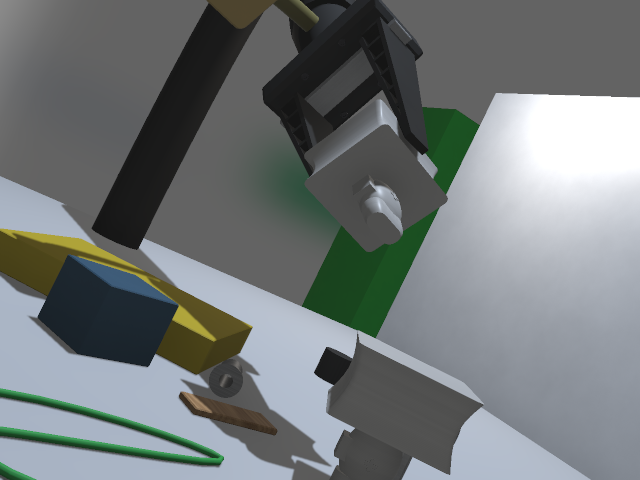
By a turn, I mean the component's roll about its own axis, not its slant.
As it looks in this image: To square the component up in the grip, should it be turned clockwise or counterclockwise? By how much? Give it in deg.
4° counterclockwise

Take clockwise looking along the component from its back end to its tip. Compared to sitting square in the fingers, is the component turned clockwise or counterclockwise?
Counterclockwise
